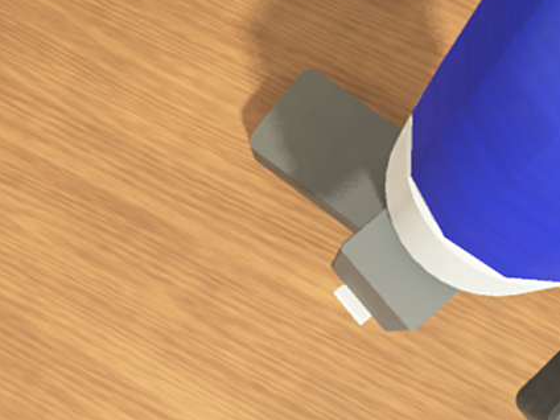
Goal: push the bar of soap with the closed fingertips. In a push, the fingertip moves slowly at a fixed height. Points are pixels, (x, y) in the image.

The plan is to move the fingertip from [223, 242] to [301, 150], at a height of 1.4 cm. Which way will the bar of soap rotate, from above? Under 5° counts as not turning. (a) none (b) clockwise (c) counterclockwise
b
